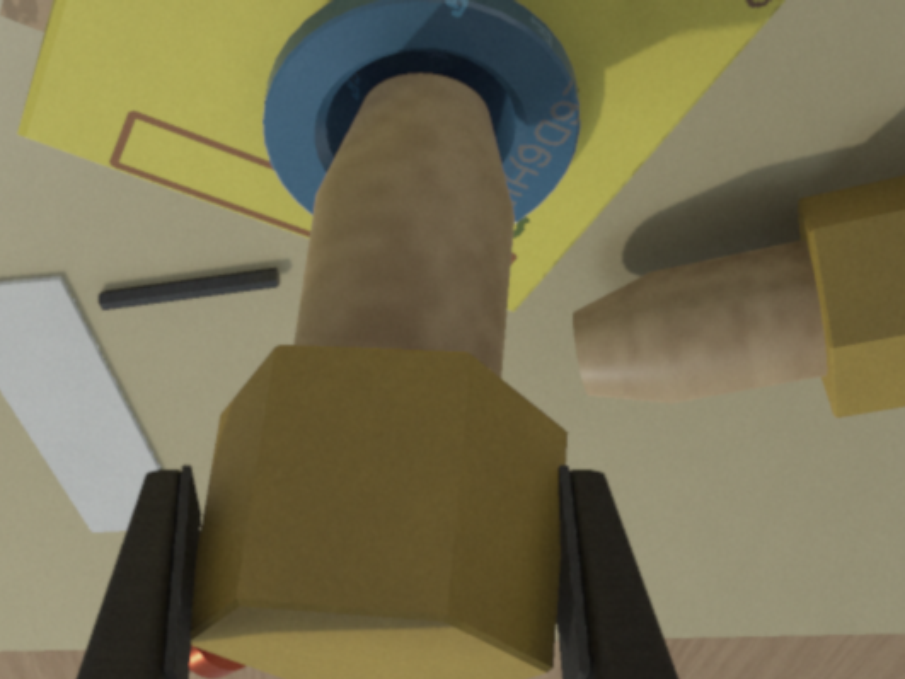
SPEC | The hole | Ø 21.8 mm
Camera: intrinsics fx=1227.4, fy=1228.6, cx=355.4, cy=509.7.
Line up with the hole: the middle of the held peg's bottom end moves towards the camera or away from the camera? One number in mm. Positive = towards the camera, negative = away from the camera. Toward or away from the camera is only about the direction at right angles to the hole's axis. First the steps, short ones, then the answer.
Tip at (425, 117), hole at (420, 138)
Gap along the axis ≈ 2.6 mm
Pushed straight in, it lands at (425, 101)
Its miss has a component of 37.1 px towards the camera
Scale that way ≈ 7.17 px/mm
Offset = 37.1 / 7.17 = 5.2 mm
So: -5.2

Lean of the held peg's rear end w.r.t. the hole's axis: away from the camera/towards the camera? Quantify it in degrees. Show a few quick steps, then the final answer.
Tip at (425, 117)
50 mm back along its center line: (375, 548)
If it were straight, that would be at (422, 501)
The difference has a component of 59.4 px away from the camera
At about 5.75 px/mm, that's 59.4 / 5.75 = 10.3 mm
Its rear end leans asin(10.3 / 50) = 12° that way, so its tip points towards the camera
So: Away, 12°

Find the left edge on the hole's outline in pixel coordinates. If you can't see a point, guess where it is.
(325, 139)

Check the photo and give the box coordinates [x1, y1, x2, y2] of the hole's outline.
[325, 58, 515, 209]

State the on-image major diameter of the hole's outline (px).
191 px

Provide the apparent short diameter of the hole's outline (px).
150 px

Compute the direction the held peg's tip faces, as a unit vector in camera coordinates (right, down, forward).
[0.12, -0.93, 0.34]
